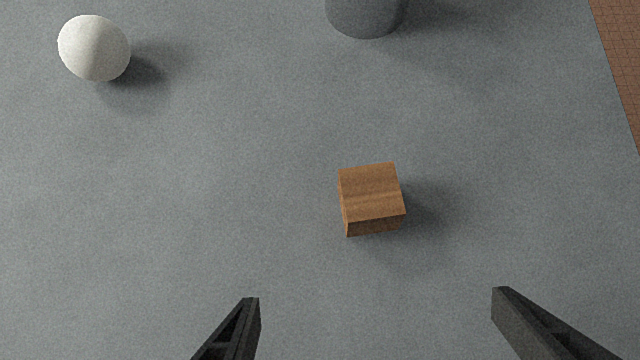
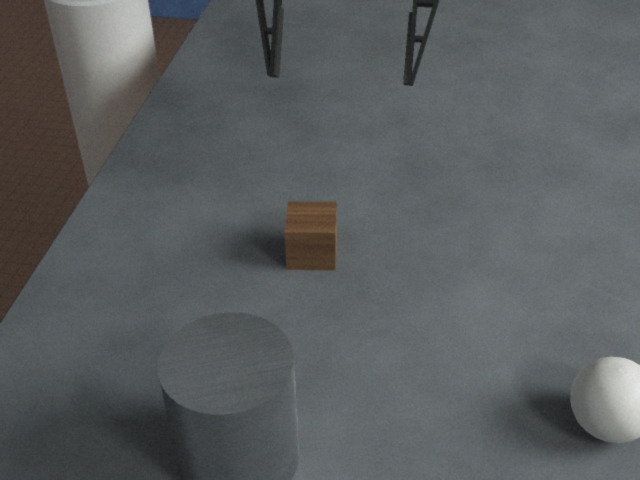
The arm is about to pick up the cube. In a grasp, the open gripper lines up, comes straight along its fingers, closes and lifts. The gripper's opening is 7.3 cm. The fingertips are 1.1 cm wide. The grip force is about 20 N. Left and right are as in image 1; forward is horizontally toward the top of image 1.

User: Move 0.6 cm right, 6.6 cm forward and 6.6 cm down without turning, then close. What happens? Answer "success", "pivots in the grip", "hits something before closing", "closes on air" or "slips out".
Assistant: success

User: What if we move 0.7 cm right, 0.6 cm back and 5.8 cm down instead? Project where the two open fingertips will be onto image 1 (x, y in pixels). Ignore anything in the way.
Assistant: (296, 338) and (463, 331)

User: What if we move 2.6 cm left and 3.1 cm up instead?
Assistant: (139, 301) and (430, 288)

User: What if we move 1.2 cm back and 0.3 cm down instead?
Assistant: (260, 353) and (492, 343)
